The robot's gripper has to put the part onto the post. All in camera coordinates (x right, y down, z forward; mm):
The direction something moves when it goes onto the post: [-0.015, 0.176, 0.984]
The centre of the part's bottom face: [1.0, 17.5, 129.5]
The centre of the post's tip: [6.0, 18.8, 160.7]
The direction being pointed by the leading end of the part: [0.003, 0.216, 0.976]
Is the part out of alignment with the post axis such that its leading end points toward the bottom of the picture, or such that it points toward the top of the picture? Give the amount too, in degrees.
down, 2.4°

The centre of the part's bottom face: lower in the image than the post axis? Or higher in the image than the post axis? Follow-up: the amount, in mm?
lower, 4.2 mm

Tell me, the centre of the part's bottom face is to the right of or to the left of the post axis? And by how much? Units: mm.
left, 5.5 mm

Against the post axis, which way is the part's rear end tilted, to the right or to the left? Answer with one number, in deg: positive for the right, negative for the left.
-1.0
